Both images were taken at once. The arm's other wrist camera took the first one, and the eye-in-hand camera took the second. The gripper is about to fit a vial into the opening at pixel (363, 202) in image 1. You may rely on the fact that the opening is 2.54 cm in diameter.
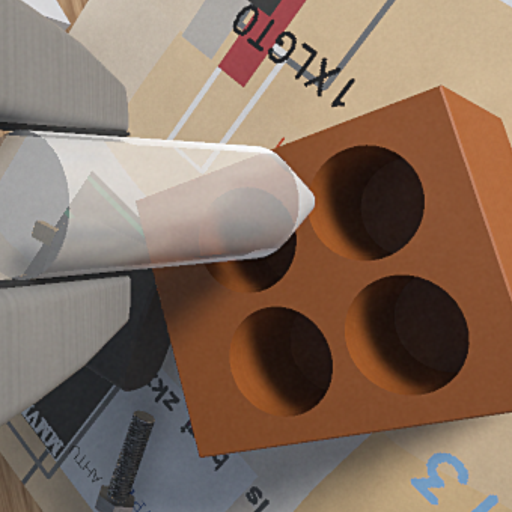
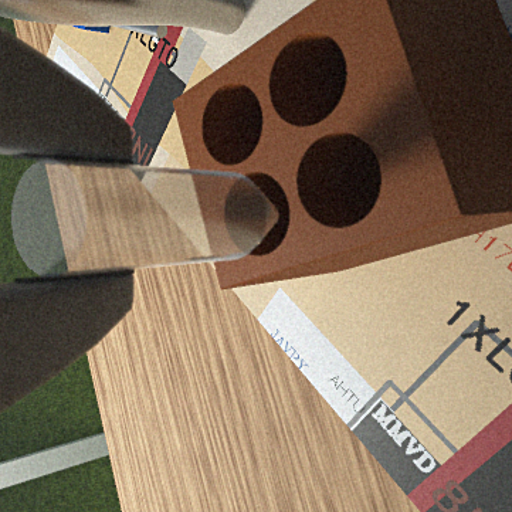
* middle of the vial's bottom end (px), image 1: [303, 201]
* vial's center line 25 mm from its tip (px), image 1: [236, 202]
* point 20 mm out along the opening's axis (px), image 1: [330, 200]
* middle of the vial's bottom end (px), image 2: [269, 215]
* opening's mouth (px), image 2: [255, 214]
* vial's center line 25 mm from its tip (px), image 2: [217, 216]
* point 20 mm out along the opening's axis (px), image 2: [207, 217]
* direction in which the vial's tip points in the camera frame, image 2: [0.73, -0.01, 0.69]
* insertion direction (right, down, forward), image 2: [0.82, -0.05, 0.57]
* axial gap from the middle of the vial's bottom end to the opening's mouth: 7 mm
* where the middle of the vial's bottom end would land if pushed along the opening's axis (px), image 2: [285, 214]
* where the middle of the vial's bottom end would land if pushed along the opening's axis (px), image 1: [314, 202]
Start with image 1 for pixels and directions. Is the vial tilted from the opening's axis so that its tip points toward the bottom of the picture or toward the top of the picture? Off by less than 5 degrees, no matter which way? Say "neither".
neither
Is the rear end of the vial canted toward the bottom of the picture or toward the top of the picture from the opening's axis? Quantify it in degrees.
2.8 degrees down
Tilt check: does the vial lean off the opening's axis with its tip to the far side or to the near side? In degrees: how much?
8.7 degrees to the near side
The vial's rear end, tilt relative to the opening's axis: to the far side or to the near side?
far side
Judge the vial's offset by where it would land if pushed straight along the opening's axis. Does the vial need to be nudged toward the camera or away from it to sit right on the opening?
Toward it
